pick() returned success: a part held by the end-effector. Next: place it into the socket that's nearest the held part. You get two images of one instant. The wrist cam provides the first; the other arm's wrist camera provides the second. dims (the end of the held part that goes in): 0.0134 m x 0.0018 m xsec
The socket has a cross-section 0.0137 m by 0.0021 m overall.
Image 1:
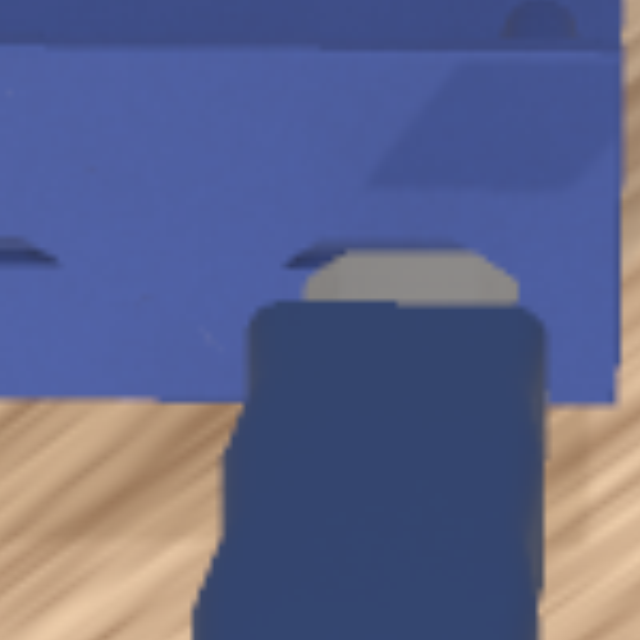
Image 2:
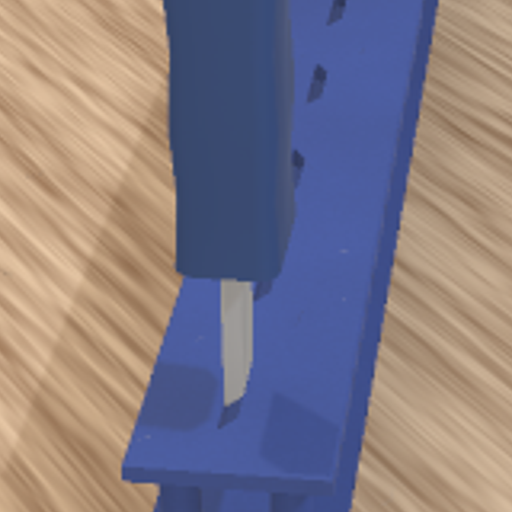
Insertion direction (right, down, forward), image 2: [-0.01, 0.76, 0.65]

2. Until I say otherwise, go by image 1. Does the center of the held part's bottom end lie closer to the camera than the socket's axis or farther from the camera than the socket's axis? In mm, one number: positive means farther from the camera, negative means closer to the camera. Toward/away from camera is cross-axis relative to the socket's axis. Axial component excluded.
-1.3
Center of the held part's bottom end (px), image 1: x=412, y=265
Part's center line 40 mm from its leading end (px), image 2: x=231, y=52
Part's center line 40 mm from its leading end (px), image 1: x=378, y=575
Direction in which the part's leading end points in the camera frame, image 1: [0.01, -0.59, 0.81]
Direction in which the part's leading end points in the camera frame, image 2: [-0.01, 0.76, 0.65]
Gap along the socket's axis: 4.1 mm
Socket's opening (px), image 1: x=388, y=254
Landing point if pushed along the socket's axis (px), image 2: x=241, y=404
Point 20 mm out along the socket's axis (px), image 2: x=229, y=247
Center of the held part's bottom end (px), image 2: x=240, y=375
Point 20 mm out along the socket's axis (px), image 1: x=372, y=393
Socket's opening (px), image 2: x=234, y=396
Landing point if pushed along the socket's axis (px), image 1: x=414, y=239
